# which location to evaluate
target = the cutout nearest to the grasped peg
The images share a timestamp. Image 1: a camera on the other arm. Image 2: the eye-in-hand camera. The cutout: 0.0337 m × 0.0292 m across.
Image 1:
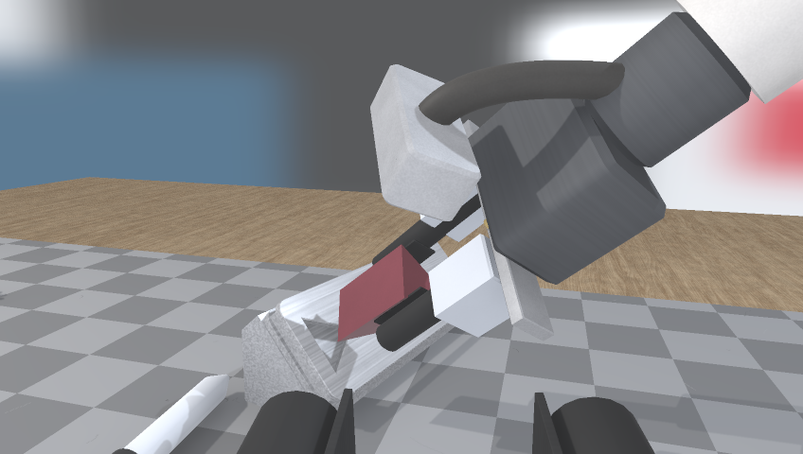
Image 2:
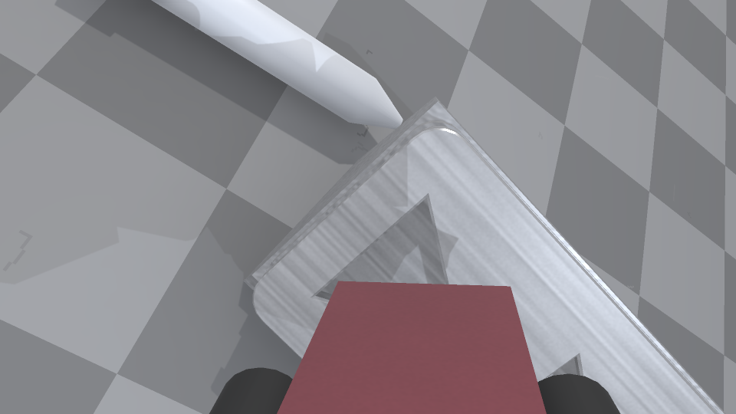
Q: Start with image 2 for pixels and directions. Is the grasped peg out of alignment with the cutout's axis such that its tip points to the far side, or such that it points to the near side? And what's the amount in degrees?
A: Near side, 1 deg

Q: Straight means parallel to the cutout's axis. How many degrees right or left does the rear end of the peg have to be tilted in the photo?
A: 3° right.

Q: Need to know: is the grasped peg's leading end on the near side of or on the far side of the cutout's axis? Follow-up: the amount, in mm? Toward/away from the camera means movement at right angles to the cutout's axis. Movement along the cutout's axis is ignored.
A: Far side, 4 mm

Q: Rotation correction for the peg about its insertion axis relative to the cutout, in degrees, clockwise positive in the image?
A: -42

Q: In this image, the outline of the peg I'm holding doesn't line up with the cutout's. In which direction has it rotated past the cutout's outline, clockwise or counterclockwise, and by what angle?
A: Clockwise, 42°.
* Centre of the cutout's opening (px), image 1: [330, 338]
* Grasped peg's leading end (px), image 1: [352, 321]
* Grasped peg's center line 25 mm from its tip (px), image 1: [382, 300]
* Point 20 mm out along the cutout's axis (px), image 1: [353, 321]
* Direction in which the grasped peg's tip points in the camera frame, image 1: [-0.66, 0.51, 0.55]
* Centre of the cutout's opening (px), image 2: [399, 280]
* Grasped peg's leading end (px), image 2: [422, 328]
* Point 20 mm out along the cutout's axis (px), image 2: [396, 322]
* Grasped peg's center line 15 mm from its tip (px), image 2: [419, 370]
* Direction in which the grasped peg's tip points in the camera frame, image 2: [0.14, -0.27, 0.95]
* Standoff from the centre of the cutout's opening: 15 mm
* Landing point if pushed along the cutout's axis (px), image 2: [421, 296]
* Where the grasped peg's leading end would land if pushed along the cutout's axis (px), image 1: [336, 333]

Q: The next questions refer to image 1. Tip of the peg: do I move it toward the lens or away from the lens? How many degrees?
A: Toward the lens, 2°
